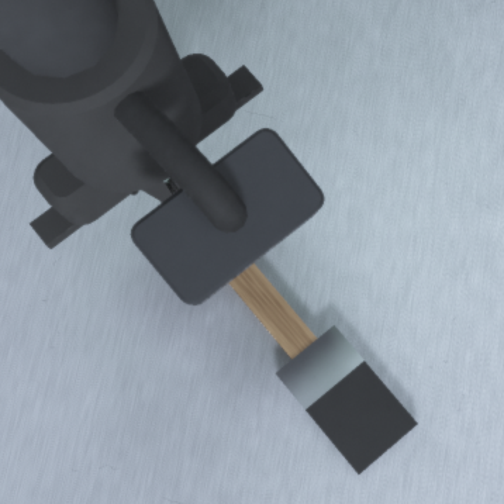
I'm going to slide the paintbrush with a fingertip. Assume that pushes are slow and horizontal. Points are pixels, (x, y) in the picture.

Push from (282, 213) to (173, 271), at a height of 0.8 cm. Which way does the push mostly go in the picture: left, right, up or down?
left

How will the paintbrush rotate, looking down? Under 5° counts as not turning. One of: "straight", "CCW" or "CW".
CCW
